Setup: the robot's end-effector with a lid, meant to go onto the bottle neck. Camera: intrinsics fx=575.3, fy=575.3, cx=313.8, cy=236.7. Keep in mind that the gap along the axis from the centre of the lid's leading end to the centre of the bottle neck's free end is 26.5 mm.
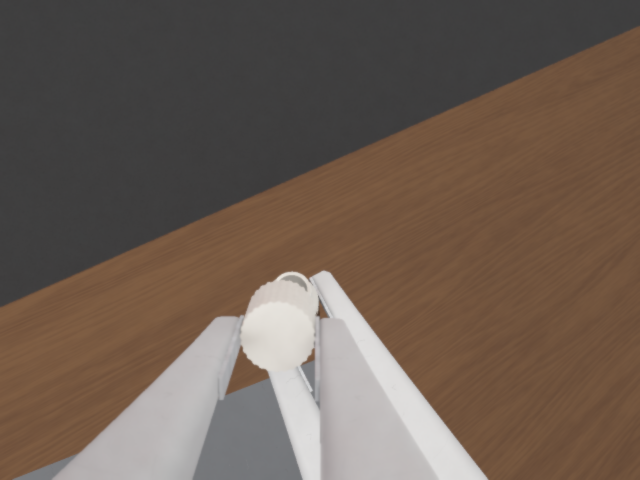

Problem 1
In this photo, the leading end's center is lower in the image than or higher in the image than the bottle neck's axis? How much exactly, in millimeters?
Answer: Lower, 12 mm
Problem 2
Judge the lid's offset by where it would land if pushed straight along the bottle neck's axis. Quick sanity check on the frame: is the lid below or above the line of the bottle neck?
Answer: Below
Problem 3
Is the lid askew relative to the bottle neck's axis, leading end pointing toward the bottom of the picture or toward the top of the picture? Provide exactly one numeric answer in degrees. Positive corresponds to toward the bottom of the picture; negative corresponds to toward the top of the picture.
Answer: -31
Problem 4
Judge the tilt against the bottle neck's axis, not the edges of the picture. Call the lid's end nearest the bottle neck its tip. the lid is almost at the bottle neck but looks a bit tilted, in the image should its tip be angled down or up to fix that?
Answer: its tip should be angled down.
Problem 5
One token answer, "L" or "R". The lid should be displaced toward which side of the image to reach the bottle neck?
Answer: R
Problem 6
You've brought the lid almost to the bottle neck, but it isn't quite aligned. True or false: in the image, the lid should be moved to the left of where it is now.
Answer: False
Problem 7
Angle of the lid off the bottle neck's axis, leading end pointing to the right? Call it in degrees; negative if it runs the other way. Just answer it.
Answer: -1
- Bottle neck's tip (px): (291, 290)
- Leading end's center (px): (281, 311)
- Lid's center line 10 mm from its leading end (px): (279, 324)
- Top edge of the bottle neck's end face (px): (291, 271)
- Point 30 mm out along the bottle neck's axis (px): (284, 267)
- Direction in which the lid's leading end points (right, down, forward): [0.00, -0.22, 0.97]
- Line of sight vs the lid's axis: 21°
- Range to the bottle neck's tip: 19.7 cm
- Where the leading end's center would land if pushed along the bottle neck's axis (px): (288, 327)
